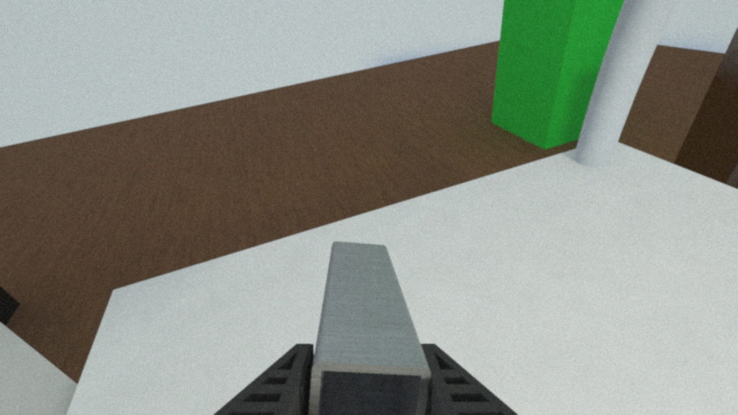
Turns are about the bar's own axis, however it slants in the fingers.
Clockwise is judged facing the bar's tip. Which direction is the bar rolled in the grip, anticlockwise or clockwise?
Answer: Anticlockwise

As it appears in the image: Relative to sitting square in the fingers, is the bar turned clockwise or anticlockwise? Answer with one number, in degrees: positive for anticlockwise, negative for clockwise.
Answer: -6

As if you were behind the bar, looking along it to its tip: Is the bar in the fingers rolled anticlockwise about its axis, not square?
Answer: No

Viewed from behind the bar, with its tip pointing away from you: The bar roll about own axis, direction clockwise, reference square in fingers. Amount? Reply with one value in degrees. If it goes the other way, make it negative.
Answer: 6

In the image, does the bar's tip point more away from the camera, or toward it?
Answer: Away
